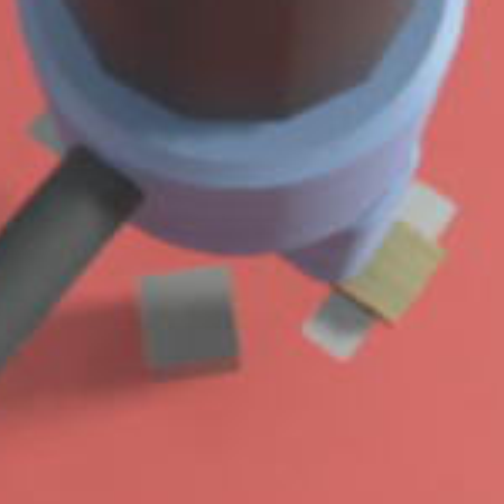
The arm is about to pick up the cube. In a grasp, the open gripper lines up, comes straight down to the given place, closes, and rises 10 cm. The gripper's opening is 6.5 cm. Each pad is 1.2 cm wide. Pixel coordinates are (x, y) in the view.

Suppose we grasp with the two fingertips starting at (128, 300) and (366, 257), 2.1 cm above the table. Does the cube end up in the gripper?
Yes
